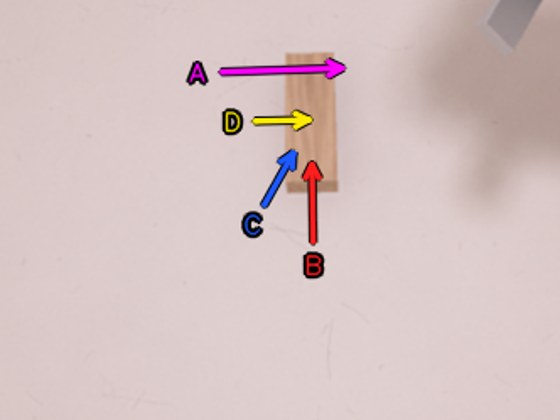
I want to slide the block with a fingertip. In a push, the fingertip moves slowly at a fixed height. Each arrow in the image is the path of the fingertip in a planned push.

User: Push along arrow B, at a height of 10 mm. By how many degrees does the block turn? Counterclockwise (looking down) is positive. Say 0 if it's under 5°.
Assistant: 0
